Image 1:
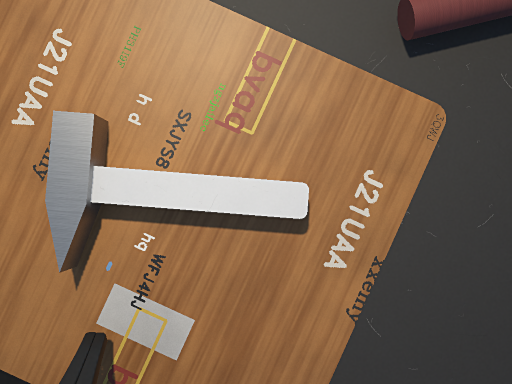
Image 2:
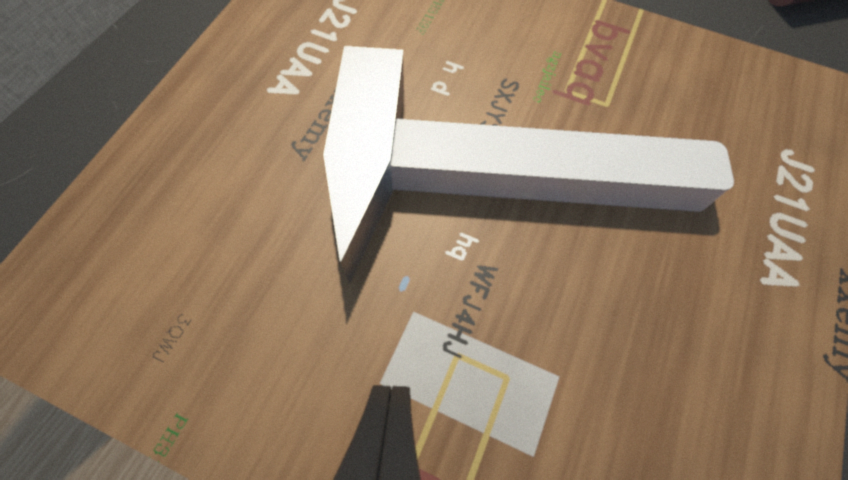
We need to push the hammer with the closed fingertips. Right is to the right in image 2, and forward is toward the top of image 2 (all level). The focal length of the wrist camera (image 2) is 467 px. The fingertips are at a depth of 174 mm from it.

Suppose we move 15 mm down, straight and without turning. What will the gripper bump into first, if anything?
The table

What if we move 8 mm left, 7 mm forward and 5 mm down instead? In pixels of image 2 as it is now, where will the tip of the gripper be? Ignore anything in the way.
(373, 375)
